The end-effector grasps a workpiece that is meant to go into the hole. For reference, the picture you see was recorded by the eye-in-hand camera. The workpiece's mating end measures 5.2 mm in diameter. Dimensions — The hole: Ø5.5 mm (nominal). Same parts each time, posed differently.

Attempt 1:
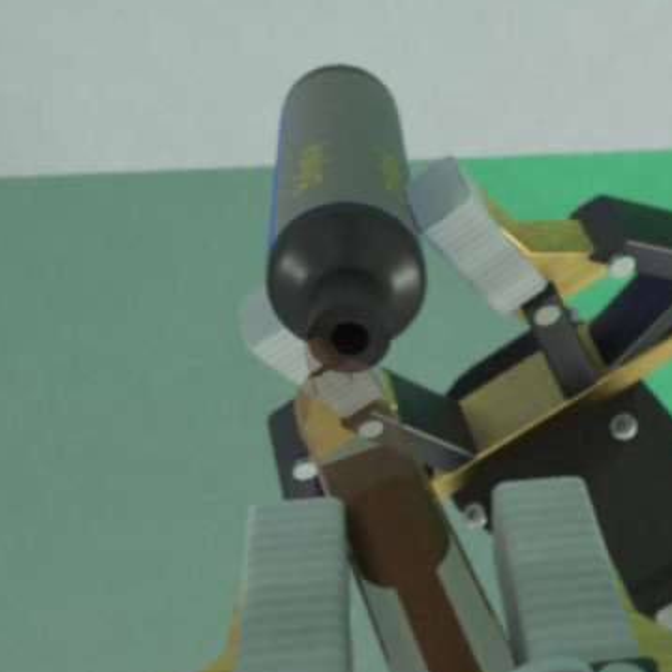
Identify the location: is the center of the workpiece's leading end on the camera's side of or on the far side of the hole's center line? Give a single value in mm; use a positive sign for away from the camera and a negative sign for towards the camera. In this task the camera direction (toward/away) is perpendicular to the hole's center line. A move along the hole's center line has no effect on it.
1
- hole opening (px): (349, 339)
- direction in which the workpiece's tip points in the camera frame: [-0.33, -0.53, 0.78]

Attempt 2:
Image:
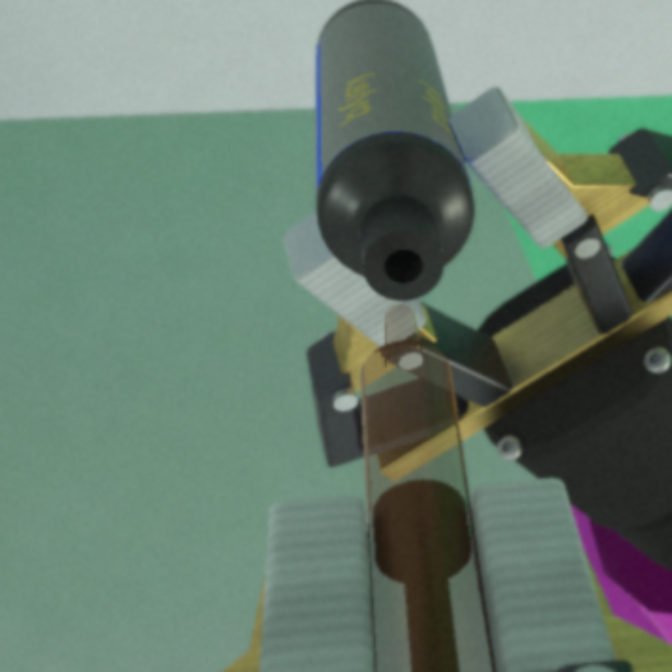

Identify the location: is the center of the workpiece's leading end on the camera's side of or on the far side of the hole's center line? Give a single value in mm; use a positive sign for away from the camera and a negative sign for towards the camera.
3

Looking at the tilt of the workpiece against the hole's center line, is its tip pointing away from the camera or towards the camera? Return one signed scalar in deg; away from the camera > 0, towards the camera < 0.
-4
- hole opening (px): (403, 266)
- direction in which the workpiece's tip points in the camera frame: [-0.11, -0.64, 0.76]

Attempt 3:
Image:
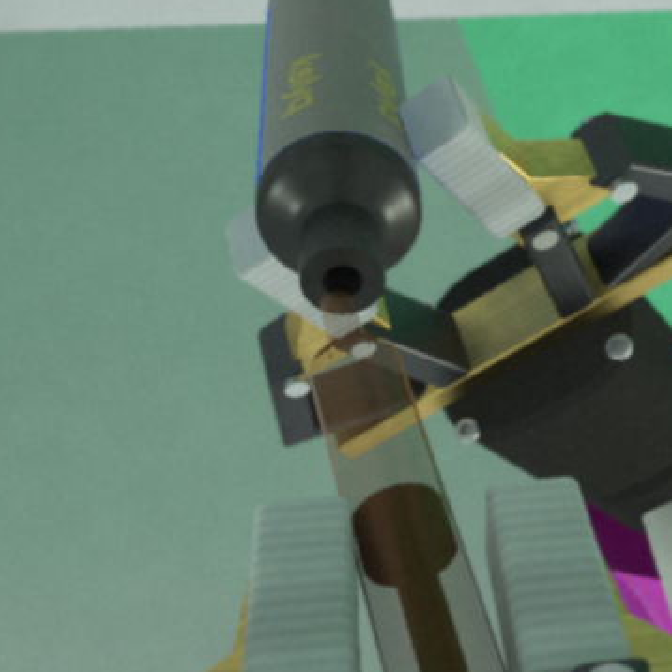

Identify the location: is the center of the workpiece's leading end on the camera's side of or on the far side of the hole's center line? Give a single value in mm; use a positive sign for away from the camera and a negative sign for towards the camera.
1

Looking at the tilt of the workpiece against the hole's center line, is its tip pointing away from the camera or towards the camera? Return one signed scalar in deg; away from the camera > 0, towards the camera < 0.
-3
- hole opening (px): (342, 281)
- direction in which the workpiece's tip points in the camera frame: [-0.28, -0.69, 0.67]

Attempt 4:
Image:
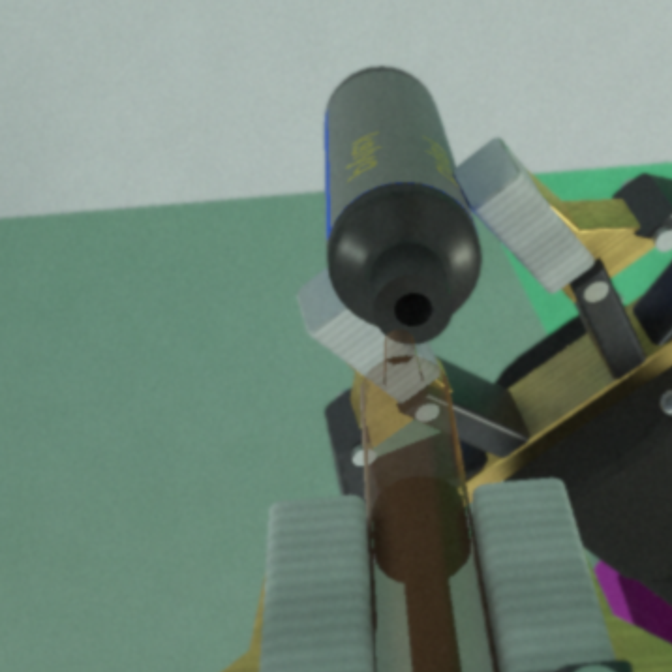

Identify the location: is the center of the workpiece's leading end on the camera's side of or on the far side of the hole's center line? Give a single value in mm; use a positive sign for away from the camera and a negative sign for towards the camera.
2

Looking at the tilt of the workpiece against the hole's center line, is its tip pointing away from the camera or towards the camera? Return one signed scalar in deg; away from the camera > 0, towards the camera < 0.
-2
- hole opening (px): (413, 309)
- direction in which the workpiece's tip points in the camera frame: [-0.12, -0.55, 0.83]

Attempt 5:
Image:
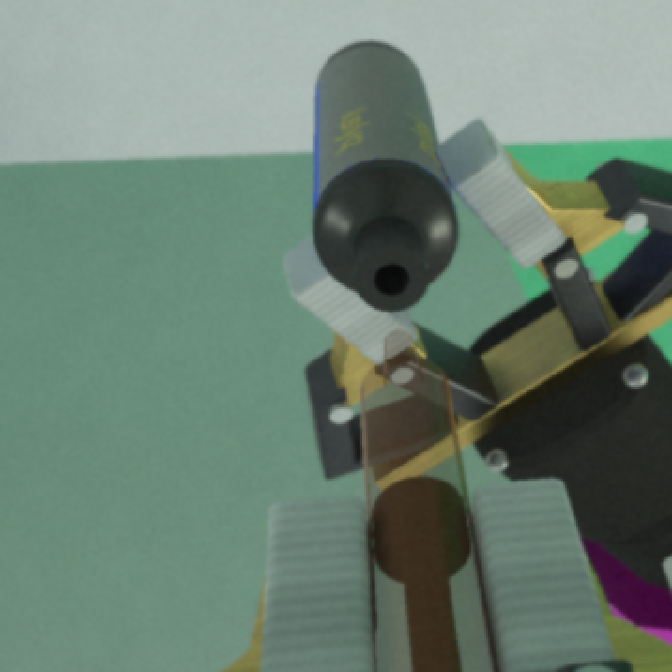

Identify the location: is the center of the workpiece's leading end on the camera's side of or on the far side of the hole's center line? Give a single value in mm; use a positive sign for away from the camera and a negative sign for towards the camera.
0

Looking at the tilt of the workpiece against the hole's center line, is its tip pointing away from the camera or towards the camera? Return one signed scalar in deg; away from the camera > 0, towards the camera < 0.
0
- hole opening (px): (391, 279)
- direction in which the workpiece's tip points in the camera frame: [-0.12, -0.55, 0.83]

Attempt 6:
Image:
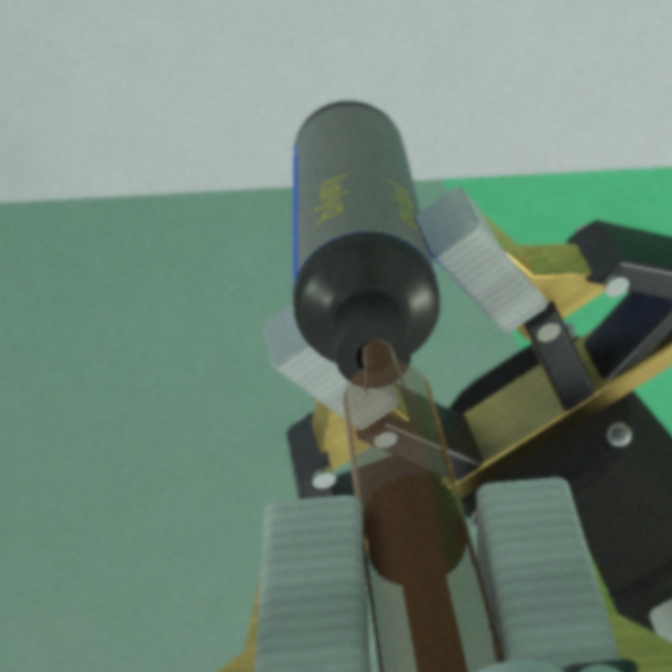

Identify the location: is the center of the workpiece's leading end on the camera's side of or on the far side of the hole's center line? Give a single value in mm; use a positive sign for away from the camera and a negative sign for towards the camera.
-8

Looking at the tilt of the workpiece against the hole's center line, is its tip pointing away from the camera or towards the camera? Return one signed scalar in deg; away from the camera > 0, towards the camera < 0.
1
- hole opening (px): (373, 357)
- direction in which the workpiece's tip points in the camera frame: [-0.18, -0.52, 0.84]

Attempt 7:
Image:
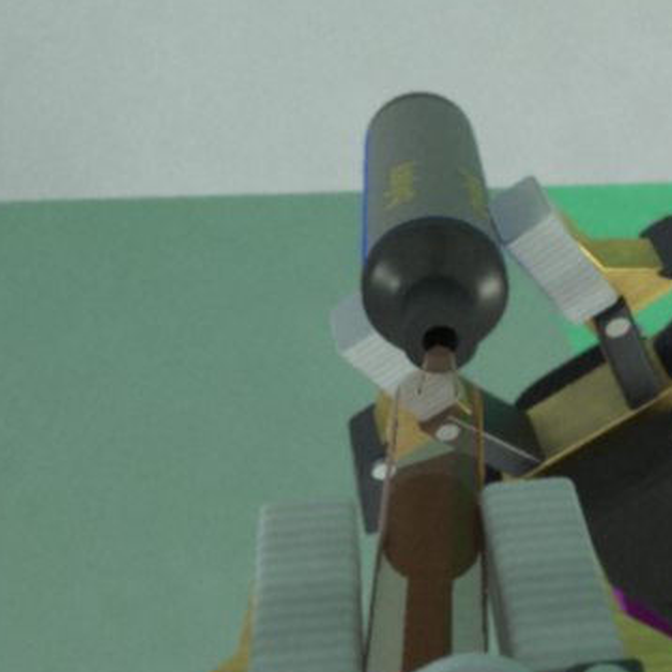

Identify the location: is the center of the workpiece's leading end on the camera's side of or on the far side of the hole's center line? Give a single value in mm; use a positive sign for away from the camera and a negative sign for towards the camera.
-2

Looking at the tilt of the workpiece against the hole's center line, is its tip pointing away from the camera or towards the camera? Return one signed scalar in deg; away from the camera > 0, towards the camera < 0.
3
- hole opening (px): (440, 341)
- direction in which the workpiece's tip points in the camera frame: [-0.01, -0.48, 0.88]

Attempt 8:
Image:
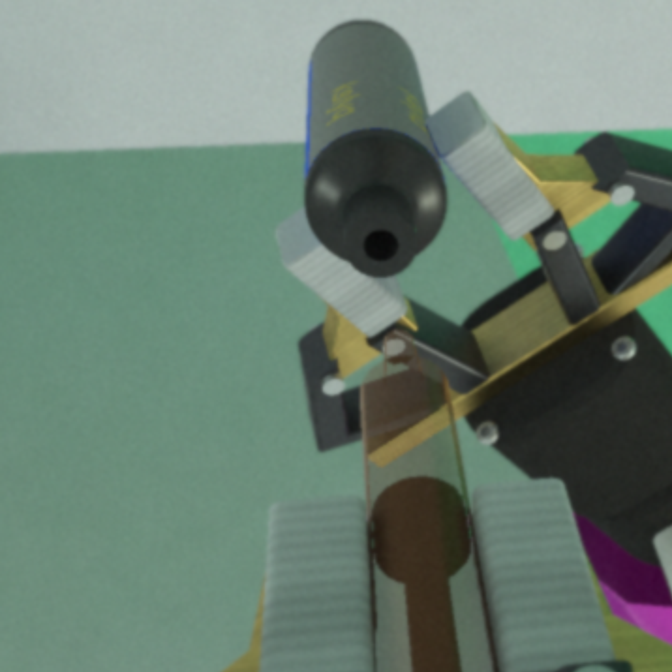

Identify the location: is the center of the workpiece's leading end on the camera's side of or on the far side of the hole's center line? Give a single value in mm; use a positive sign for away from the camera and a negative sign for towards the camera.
3

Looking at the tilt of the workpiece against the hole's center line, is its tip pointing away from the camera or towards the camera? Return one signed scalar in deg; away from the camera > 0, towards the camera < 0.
0
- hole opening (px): (380, 245)
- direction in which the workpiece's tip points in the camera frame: [-0.12, -0.55, 0.83]
